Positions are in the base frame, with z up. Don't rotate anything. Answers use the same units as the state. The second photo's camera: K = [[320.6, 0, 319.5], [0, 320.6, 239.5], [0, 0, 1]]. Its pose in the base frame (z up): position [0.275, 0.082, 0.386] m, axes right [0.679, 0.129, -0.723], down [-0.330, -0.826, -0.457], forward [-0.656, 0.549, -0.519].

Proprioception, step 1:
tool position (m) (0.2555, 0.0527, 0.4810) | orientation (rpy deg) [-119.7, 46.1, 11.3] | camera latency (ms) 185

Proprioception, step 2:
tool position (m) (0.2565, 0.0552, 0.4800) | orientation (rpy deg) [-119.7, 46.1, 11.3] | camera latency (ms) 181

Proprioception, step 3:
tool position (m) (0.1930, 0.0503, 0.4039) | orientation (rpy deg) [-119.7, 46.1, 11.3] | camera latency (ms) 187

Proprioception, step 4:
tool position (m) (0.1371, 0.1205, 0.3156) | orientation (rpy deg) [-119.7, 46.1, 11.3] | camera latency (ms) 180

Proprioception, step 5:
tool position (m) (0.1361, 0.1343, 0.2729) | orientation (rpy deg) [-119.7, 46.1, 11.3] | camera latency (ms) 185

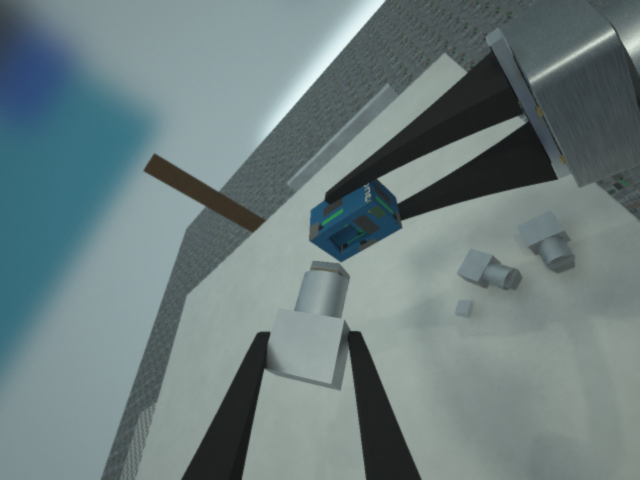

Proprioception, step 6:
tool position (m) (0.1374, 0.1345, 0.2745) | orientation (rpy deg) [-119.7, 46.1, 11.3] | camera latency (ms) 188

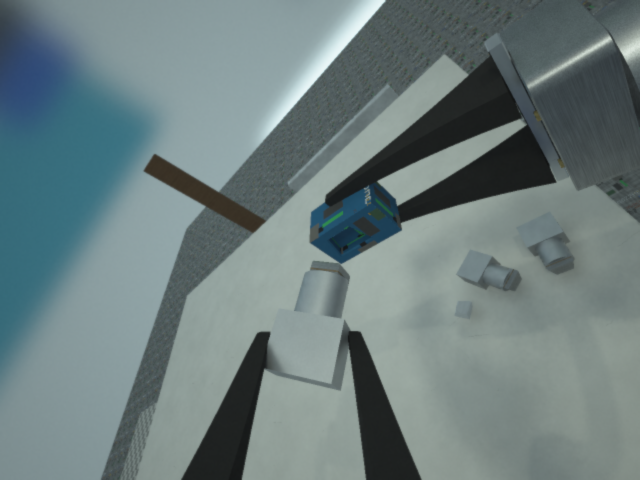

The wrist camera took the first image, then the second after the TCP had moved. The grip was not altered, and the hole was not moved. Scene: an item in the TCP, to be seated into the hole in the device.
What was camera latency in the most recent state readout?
188 ms
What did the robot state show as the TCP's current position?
(0.1374, 0.1345, 0.2745)
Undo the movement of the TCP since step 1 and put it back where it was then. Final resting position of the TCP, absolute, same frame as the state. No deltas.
(0.2555, 0.0527, 0.4810)
